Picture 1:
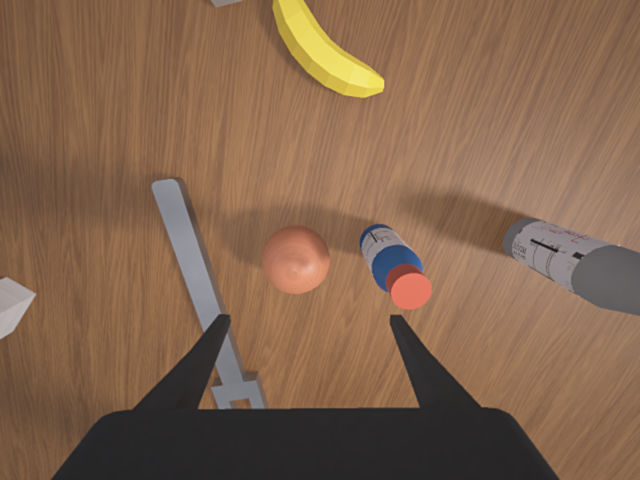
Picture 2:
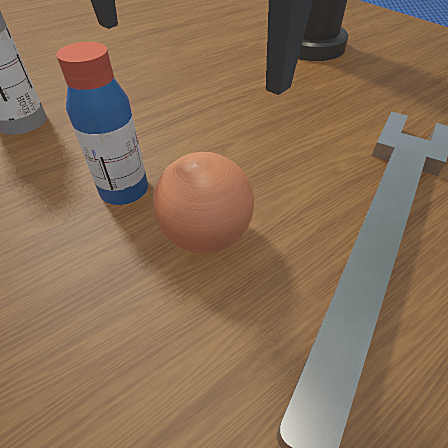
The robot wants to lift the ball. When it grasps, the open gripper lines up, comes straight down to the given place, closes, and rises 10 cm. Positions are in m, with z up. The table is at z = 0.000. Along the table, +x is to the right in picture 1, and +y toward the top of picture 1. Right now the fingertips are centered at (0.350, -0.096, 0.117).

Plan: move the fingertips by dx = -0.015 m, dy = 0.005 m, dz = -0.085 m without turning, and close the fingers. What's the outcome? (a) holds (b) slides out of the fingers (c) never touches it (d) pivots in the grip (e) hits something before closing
a
